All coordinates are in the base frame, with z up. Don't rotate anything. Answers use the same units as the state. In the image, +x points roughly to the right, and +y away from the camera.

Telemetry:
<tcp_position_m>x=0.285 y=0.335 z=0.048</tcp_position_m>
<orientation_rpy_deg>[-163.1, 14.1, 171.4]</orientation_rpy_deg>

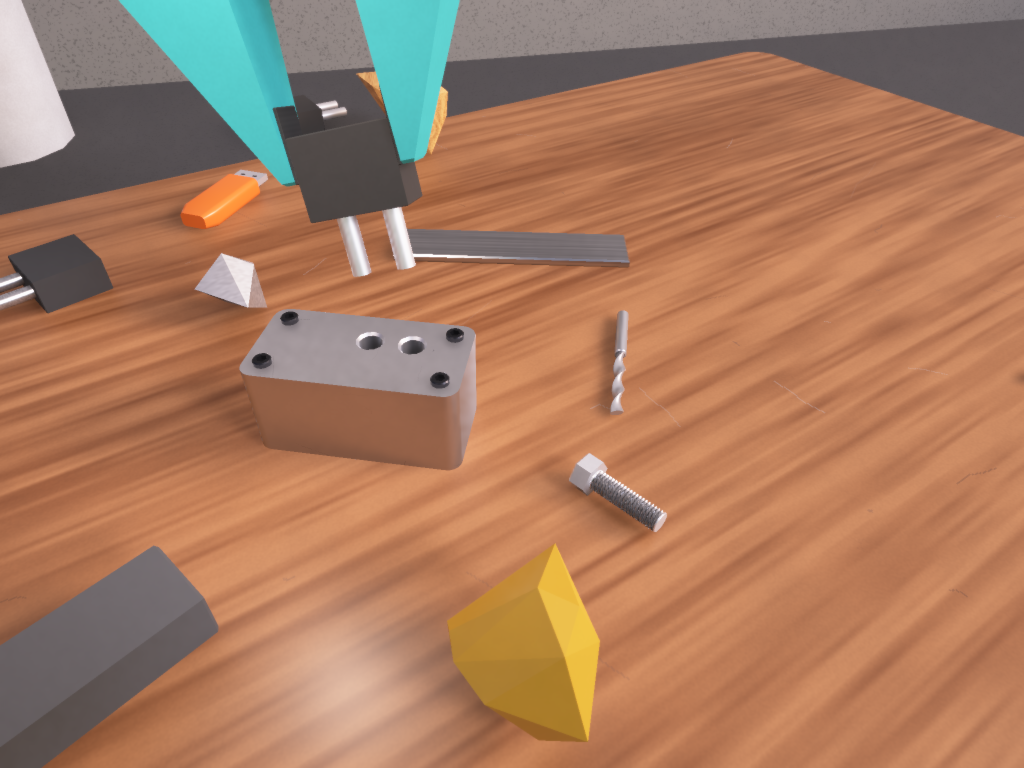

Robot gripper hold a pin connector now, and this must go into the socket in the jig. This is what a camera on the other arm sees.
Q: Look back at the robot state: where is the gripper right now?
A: x=0.285 y=0.335 z=0.048

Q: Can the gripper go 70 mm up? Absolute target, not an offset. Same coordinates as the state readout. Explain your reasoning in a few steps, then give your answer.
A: Now at x=0.285 y=0.335 z=0.048
Move by x=0.000 y=0.000 z=0.070
x: 0.285 + 0.000 = 0.285
y: 0.335 + 0.000 = 0.335
z: 0.048 + 0.070 = 0.118
=> x=0.285 y=0.335 z=0.118

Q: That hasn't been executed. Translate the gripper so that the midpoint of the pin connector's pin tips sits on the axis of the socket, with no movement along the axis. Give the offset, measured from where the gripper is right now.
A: x=-0.001 y=0.001 z=0.000
